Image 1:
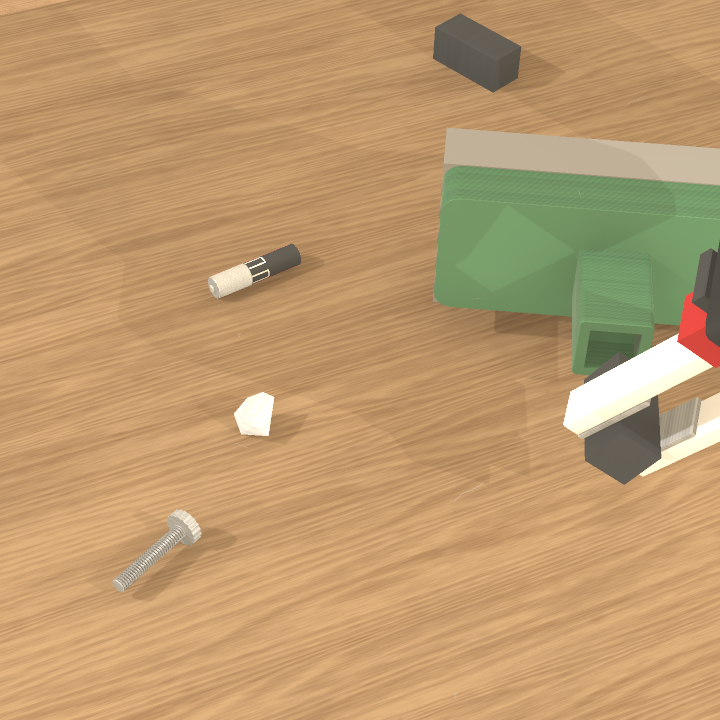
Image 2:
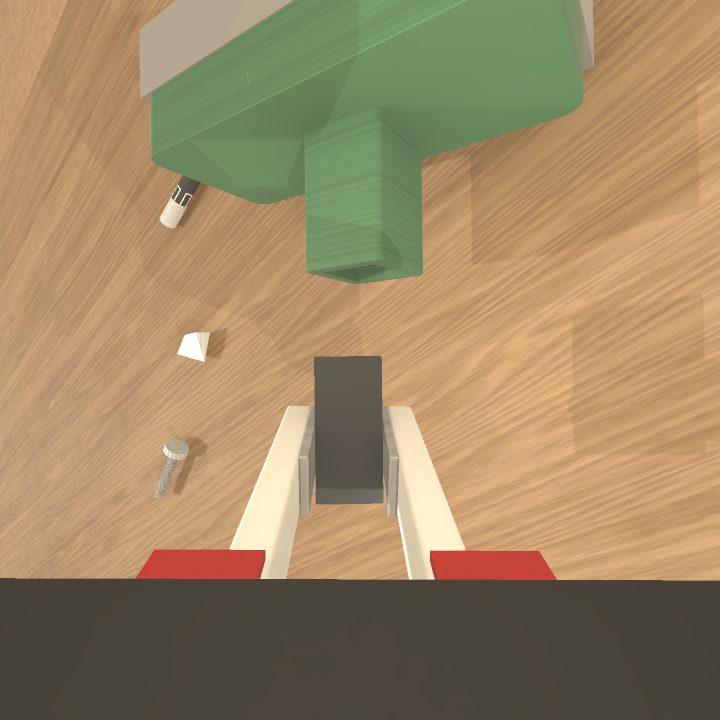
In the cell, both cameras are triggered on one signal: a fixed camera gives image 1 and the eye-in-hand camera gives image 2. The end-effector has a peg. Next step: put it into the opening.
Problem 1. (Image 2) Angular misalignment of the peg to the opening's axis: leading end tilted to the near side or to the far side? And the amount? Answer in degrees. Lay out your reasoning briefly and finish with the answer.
Leading end at (348, 356)
30 mm back along its center line: (349, 451)
If it were straight, that would be at (349, 451)
The difference has a component of 0.0 px to the near side
At about 0.68 px/mm, that's 0.0 / 0.68 = 0.0 mm
Its back end leans asin(0.0 / 30) = 0° that way
Answer: 0°
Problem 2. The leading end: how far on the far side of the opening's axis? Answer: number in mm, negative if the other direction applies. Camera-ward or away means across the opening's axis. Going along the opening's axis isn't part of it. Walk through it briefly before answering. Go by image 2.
Image 2: leading end at (348, 356), opening at (365, 273)
Image 1: leading end at (620, 378), opening at (612, 351)
Let g be the gap along the axis, d the offset away from image 2's camera, and s the offset to the right in image 2
s ≈ -6.2 mm
In image 2 it looks 25.5 mm out along the axis: 0.98 g + 0.19 d = 25.5
In image 1 it looks 2.6 mm across the axis (right is positive): -0.68 d + 0.73 s = 2.6
Solving: g = 28.1 mm, d = -10.5 mm
Answer: -10.5
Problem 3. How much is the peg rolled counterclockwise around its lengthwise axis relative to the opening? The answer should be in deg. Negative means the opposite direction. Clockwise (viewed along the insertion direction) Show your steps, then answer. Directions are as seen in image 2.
Across its leading end, its midline runs from (316, 356) to (379, 356)
Matched to the opening, that would run from (323, 356) to (374, 356)
So it's rolled about 35° clockwise
Answer: -35
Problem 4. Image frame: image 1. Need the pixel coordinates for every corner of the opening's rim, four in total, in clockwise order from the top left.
(590, 330), (642, 334), (634, 371), (583, 367)
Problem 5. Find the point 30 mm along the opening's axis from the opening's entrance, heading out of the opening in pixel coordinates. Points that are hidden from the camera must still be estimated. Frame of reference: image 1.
(614, 403)
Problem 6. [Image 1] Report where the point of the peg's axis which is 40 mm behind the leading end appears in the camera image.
(622, 453)
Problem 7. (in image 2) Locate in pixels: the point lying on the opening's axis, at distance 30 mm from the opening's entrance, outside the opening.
(366, 362)
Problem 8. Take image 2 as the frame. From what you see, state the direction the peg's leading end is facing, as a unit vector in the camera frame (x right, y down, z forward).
[-0.01, -1.00, 0.01]
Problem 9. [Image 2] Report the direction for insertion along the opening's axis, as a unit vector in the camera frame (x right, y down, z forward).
[-0.01, -1.00, 0.01]
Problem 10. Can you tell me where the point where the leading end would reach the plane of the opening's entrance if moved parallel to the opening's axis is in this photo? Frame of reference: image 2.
(346, 267)
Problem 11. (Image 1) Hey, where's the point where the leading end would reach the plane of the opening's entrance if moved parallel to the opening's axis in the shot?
(618, 329)
